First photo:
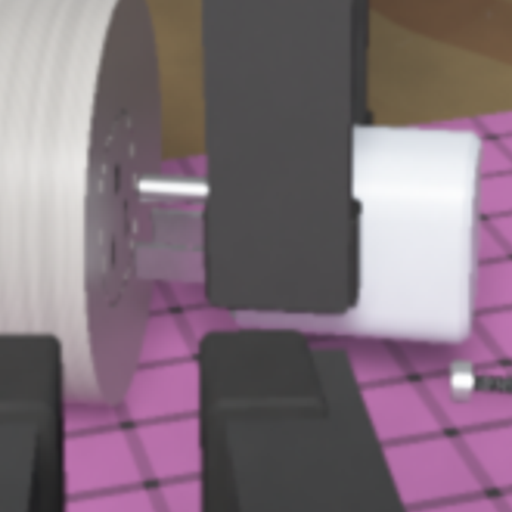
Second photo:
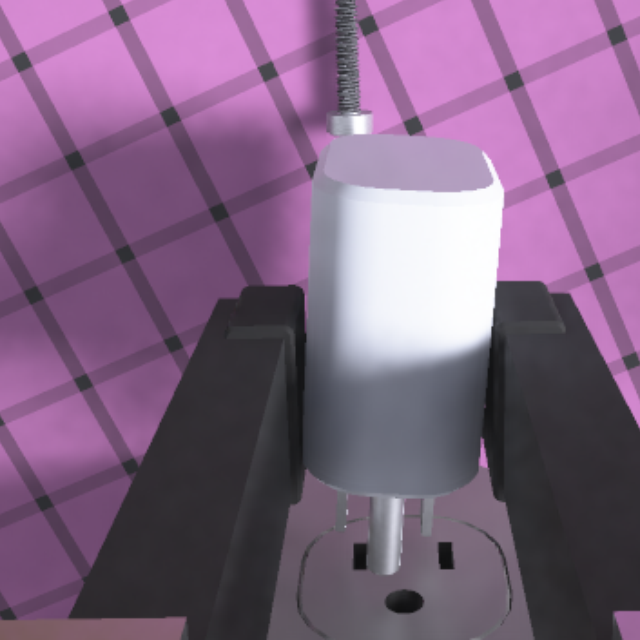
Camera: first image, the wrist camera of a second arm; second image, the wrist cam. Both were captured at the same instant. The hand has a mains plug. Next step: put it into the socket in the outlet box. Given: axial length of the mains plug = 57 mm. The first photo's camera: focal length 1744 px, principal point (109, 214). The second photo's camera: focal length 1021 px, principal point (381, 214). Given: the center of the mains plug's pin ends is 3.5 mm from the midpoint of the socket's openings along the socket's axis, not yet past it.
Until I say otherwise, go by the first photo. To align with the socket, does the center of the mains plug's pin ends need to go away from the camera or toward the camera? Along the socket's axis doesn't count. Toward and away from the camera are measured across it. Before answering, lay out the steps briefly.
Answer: The first photo: leading end at (141, 217), socket at (118, 208)
The second photo: leading end at (383, 543), socket at (403, 576)
Let g be the gap along the axis, d the offset away from the first photo's camera, and s the offset downward in the first photo
s ≈ 1.3 mm
In the first photo it looks 4.1 mm out along the axis: 0.98 g + 0.18 d = 4.1
In the second photo it looks -2.9 mm across the axis (right is positive): -0.88 d + 0.47 s = -2.9
Solving: g = 3.5 mm, d = 4.0 mm
Final answer: toward
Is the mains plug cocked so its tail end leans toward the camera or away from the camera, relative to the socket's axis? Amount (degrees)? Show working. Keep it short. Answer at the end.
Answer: If it were straight, the mains plug would be seen about 80° from end-on
It's seen about 76° from end-on
Its tail end leans 80 - 76 = 4° toward the camera, so its leading end points away from the camera
Final answer: toward, 4 degrees
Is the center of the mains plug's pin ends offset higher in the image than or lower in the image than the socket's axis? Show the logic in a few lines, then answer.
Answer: Leading end at (141, 217), socket at (118, 208)
Gap along the axis ≈ 3.5 mm
Pushed straight in, it lands at (122, 216)
Its miss has a component of 7.5 px down in the image
Scale that way ≈ 5.72 px/mm
Offset = 7.5 / 5.72 = 1.3 mm
Final answer: lower
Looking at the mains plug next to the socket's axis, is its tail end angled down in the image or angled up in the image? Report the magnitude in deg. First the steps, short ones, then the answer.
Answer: Leading end at (141, 217)
50 mm back along its center line: (429, 236)
If it were straight, that would be at (430, 230)
The difference has a component of 5.5 px down in the image
At about 5.91 px/mm, that's 5.5 / 5.91 = 0.9 mm
Its tail end leans asin(0.9 / 50) = 1° that way, so its leading end points up in the image
Final answer: down, 1 degree
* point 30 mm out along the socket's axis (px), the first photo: (291, 216)
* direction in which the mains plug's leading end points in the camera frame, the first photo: [-0.96, -0.06, 0.26]
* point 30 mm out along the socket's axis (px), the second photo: (400, 383)
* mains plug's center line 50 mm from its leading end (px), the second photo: (404, 214)
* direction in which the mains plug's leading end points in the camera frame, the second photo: [-0.05, 0.96, 0.27]
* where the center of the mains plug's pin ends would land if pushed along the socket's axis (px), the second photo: (383, 564)
